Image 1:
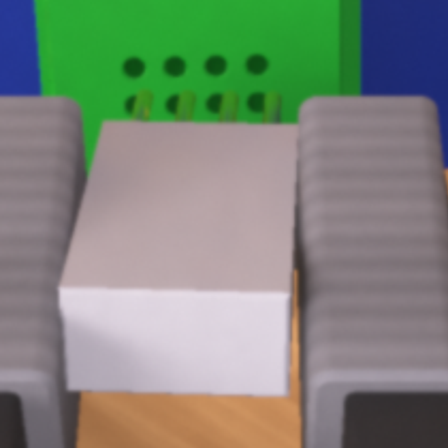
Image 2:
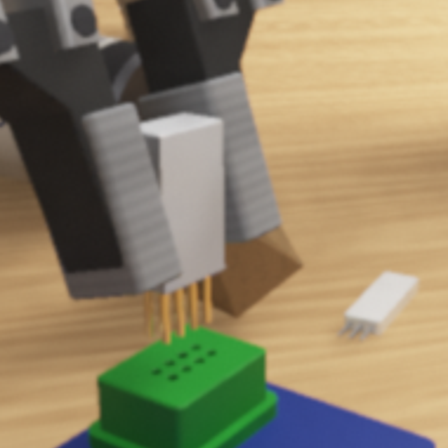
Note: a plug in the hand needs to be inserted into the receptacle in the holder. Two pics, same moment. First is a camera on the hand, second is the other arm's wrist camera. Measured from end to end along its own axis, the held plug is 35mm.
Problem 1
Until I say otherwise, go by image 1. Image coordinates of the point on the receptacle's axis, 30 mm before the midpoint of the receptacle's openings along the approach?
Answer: x=187, y=245

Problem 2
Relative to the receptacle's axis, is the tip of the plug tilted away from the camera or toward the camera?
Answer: toward

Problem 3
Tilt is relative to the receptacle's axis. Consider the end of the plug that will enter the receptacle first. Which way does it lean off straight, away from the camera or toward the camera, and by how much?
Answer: Toward the camera, 3°

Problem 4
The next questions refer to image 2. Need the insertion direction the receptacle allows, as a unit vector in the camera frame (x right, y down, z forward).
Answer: [-0.04, 0.91, 0.42]

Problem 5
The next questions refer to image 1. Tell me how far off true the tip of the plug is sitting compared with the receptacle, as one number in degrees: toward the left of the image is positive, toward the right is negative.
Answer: -3°

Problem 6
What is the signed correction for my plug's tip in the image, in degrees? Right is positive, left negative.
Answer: -3°

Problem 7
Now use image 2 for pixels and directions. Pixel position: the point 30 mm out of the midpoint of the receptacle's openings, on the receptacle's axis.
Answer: x=179, y=196

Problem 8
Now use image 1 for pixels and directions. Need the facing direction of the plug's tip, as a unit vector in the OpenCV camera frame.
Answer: [0.05, -0.47, 0.88]

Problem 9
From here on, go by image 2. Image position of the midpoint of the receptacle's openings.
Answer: x=184, y=361

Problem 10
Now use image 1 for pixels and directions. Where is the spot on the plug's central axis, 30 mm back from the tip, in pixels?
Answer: x=181, y=307

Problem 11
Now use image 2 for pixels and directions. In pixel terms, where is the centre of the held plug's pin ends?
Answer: x=178, y=328

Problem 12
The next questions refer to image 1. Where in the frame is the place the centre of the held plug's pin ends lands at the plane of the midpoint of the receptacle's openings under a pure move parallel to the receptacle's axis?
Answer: x=210, y=85

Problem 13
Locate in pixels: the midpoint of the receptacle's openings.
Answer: x=196, y=86

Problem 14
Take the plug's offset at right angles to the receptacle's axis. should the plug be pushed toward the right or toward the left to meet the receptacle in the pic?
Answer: toward the left

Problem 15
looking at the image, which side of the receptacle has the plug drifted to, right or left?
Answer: right

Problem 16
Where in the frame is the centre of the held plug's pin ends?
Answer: x=209, y=117

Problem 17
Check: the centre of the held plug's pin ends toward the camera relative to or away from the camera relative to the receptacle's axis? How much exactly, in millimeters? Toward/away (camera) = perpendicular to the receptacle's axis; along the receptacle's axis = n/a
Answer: toward, 0.1 mm

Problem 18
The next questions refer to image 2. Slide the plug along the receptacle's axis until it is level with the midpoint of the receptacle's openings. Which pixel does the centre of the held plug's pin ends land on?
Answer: x=179, y=364
